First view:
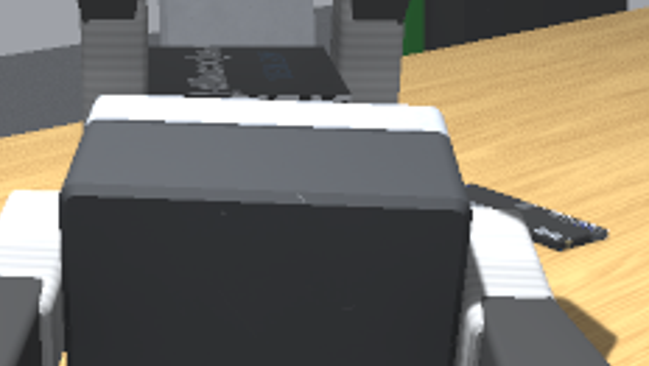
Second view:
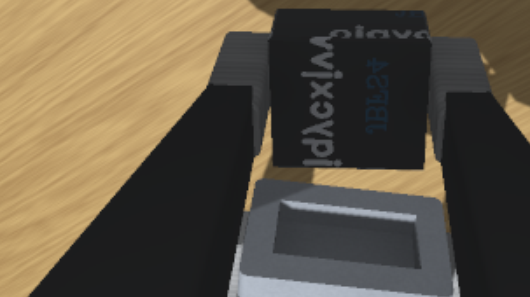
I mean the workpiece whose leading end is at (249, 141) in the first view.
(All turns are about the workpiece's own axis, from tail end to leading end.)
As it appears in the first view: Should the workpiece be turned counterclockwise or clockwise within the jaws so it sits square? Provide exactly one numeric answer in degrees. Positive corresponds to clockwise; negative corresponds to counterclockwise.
0
